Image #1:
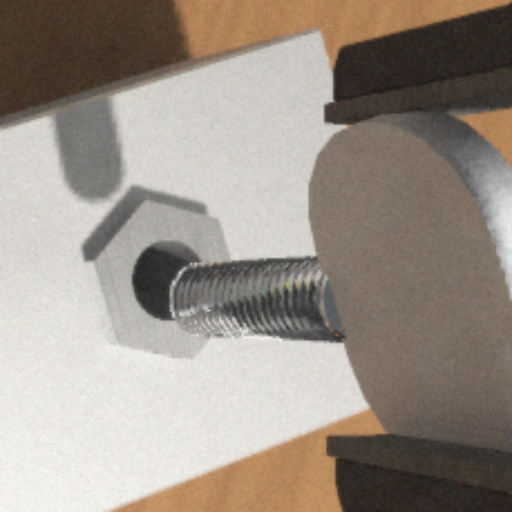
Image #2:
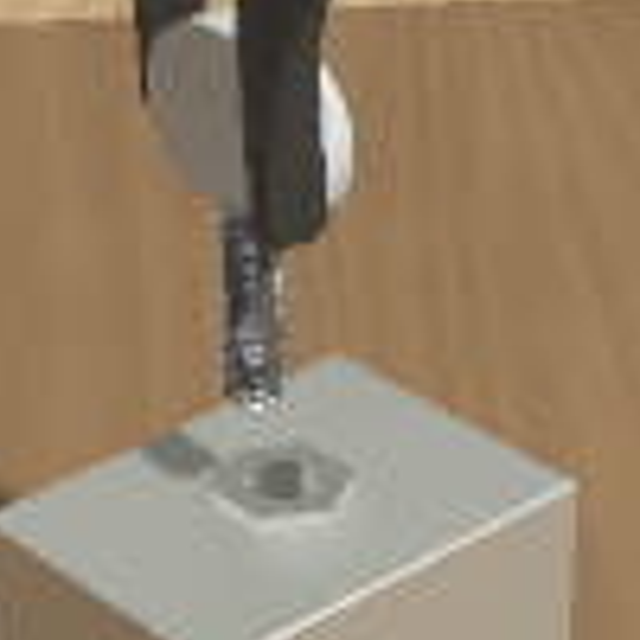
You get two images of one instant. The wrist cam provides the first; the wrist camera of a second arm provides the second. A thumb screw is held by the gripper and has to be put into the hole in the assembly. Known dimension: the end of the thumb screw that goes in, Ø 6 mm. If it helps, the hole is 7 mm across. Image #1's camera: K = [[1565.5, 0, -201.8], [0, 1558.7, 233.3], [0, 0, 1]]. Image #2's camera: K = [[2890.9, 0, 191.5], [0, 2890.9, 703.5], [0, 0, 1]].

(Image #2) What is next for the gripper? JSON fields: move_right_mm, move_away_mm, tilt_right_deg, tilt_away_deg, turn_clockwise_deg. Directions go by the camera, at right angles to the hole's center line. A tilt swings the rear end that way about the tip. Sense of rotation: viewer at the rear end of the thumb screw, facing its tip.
{"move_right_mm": 2.7, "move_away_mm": 2.7, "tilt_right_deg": 0, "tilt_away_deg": -1, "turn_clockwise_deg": 0}
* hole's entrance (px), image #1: (168, 280)
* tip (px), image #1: (201, 299)
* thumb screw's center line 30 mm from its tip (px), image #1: (466, 298)
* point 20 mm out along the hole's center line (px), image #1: (305, 281)
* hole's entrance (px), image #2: (282, 479)
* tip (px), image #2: (252, 393)
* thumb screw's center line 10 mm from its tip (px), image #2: (251, 297)
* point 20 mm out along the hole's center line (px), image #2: (280, 297)
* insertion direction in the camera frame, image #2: [0.03, 0.80, 0.60]
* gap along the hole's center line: 11.4 mm
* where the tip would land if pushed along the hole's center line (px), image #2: (255, 495)
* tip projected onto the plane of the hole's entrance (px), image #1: (131, 297)
